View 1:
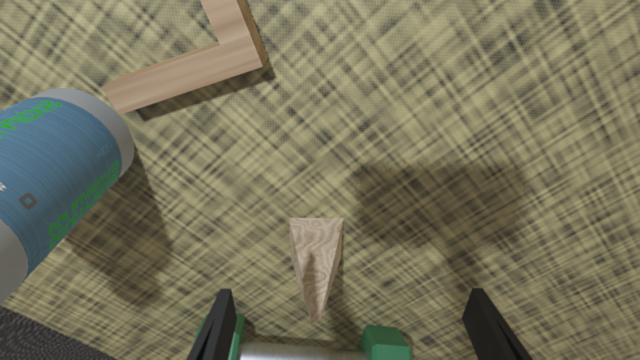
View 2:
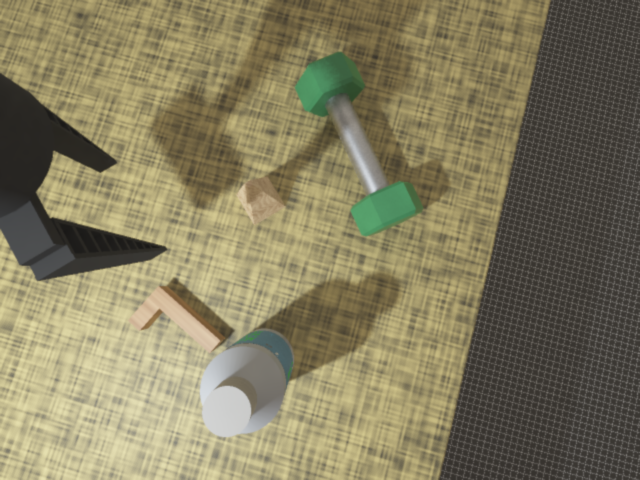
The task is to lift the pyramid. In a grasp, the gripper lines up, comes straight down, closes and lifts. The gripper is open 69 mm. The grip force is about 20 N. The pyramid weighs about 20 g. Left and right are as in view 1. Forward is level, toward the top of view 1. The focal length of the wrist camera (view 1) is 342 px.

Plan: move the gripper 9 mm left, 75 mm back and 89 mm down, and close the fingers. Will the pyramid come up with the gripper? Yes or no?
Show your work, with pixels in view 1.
Open fingertips: (265, 263) and (374, 263)
Their height above the table: 25 mm
Way in: clear.
The fingers overlap it by 40 mm from their tips.
Width at the pads: 23 mm
Once gripped, the pads press on it about 15° from head-on.
Weight: about 20 g
Center of mass: (315, 257), 2 mm horizontally from the middle of where it's gripped
The pads can hold that.
Answer: Yes

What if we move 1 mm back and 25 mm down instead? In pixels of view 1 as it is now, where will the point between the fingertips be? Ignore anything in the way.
(344, 246)

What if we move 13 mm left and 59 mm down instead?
(310, 192)

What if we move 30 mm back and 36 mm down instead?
(340, 279)

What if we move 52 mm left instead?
(174, 305)

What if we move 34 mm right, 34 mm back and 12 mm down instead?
(433, 334)

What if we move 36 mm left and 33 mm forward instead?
(209, 217)

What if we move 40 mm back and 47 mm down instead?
(339, 275)
